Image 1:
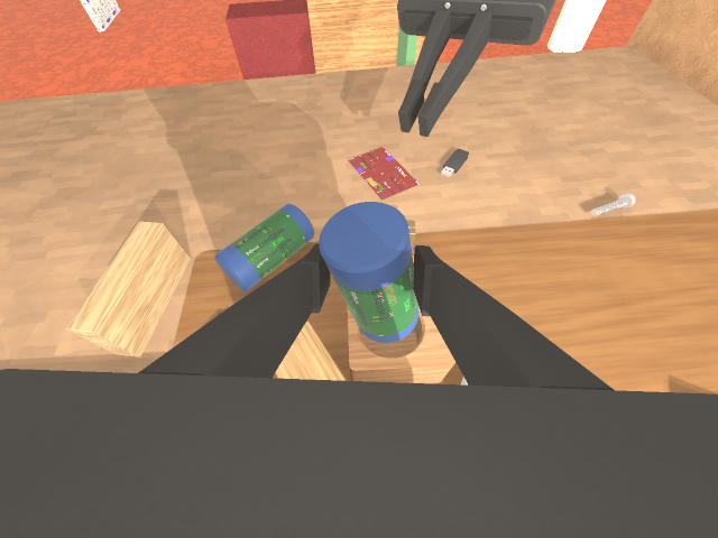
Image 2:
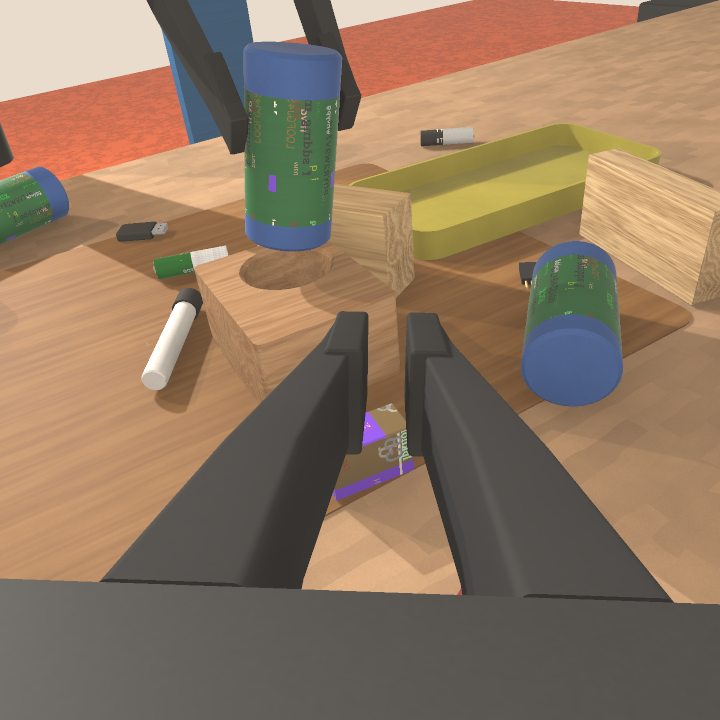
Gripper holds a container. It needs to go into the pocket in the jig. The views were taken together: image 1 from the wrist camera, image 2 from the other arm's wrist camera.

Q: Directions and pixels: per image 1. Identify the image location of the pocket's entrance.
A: (390, 324)
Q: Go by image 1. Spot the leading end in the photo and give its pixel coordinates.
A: (387, 313)
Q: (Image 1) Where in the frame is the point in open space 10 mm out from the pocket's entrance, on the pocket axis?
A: (391, 318)
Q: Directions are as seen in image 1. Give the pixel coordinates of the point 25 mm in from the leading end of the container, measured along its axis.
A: (381, 296)
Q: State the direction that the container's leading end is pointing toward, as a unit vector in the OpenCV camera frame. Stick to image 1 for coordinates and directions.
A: [0.21, 0.55, 0.81]
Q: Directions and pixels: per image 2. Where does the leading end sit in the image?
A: (288, 236)
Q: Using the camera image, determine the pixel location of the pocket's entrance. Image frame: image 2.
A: (286, 265)
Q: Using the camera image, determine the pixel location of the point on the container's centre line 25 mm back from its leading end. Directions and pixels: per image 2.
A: (289, 188)
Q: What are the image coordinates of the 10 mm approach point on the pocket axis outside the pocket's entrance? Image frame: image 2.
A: (283, 248)
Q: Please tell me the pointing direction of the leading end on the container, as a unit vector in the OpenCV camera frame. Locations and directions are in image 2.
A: [-0.09, 0.84, 0.53]
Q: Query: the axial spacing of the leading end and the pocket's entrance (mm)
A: 16.4 mm
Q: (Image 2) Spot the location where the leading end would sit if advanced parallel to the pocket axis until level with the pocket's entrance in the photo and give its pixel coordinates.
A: (293, 264)
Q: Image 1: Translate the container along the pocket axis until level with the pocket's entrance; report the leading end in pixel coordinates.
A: (385, 323)
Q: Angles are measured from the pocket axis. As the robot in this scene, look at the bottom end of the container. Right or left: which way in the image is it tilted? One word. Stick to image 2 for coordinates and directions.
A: left
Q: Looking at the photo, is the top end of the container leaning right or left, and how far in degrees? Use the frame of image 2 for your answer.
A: Right, 11°
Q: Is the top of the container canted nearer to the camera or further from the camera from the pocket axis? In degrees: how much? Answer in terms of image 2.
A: Further, 3 degrees
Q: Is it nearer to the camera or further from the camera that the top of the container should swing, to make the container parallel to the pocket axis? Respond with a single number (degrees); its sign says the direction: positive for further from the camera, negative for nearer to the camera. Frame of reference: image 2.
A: -3
